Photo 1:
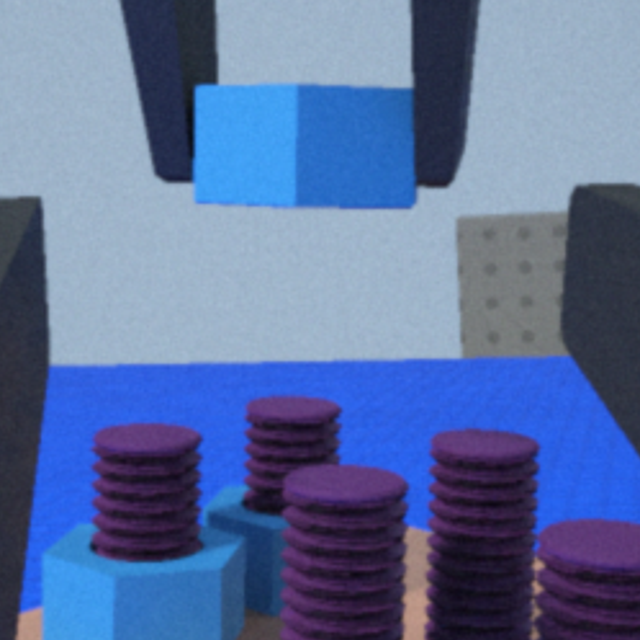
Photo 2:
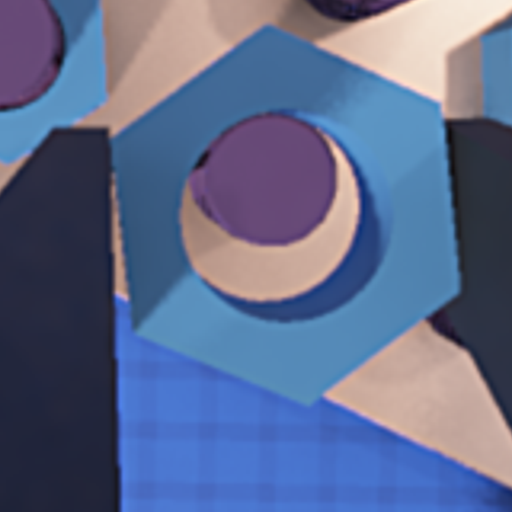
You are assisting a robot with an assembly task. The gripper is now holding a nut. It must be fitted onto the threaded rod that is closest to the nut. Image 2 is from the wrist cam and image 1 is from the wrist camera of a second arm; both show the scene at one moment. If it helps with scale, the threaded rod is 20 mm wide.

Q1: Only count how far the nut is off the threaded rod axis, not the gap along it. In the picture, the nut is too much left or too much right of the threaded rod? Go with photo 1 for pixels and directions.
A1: Too much left
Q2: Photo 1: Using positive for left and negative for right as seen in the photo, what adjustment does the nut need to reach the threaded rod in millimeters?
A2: -7 mm
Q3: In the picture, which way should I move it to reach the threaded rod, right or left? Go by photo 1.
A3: right
